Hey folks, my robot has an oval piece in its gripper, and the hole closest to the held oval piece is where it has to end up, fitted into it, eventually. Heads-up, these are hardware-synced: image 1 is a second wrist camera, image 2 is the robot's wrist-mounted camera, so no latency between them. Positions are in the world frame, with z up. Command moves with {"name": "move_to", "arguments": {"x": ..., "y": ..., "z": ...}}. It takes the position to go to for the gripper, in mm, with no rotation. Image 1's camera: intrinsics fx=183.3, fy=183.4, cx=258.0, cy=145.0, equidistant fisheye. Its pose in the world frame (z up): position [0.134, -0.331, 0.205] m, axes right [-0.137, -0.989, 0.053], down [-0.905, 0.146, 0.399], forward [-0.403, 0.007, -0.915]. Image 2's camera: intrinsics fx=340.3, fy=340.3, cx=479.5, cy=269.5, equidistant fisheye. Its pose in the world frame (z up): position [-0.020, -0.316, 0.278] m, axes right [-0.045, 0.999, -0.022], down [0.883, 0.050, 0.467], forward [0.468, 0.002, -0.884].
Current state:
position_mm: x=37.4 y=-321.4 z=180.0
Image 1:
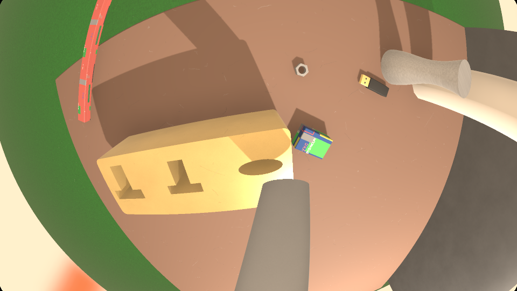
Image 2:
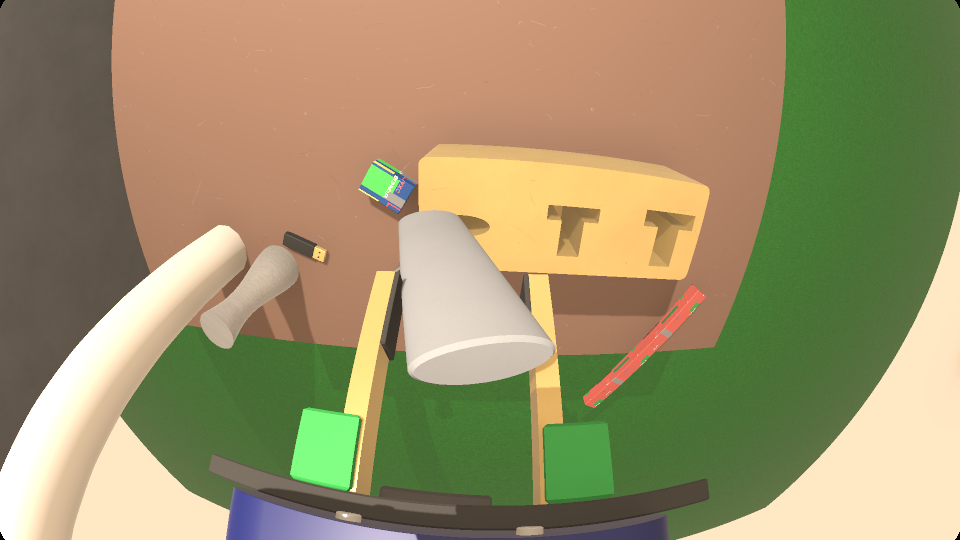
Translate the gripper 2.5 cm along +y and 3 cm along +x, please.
{"name": "move_to", "arguments": {"x": 67.4, "y": -296.4, "z": 180.0}}
